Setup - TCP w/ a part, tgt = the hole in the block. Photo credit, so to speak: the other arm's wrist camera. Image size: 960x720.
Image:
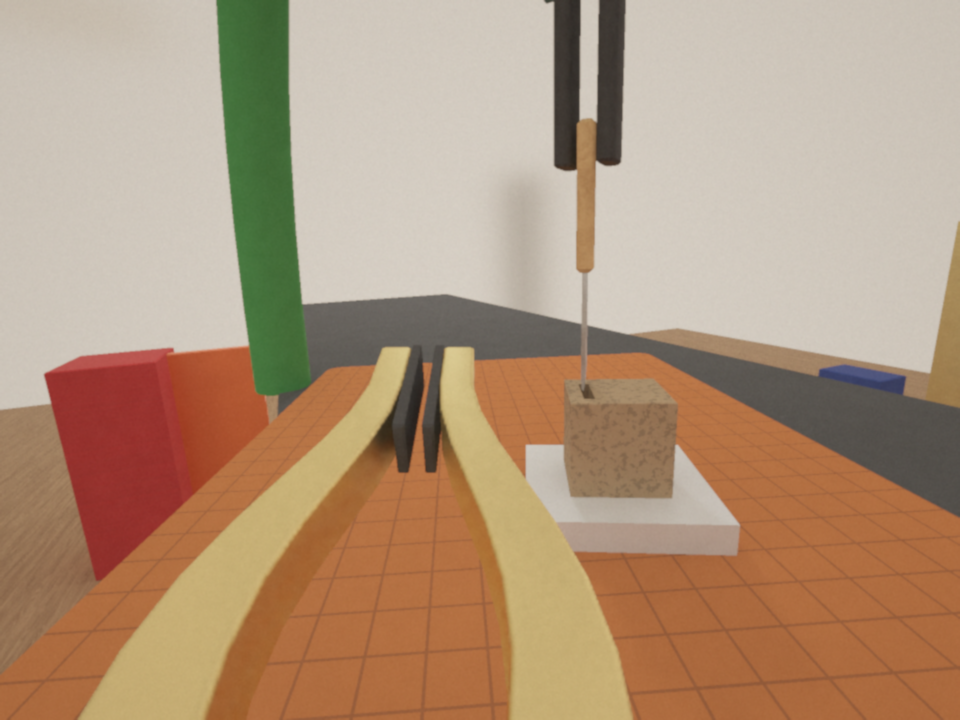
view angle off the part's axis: 74 degrees
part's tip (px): (583, 384)
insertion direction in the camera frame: [0.04, 0.97, 0.23]

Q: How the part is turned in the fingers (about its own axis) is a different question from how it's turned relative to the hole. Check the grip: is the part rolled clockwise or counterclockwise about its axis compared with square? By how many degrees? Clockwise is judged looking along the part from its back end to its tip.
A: counterclockwise, 16 degrees

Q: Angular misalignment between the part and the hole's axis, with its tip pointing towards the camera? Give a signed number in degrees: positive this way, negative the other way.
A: 0
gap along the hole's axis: 2 mm

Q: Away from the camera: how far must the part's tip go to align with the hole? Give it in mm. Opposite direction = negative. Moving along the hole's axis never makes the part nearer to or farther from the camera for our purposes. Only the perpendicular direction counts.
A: -7

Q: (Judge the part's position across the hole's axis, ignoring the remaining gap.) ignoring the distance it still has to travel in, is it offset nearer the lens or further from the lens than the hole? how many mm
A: further from the lens, 7 mm
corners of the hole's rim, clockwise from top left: (578, 384), (588, 383), (595, 398), (584, 399)

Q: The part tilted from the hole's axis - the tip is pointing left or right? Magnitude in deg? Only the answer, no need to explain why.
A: 0 degrees
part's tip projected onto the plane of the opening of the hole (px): (583, 387)
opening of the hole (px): (586, 391)

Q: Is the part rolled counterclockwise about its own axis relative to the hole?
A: no
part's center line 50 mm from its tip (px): (585, 294)
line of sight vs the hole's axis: 73 degrees
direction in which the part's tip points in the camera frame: [0.04, 0.97, 0.23]
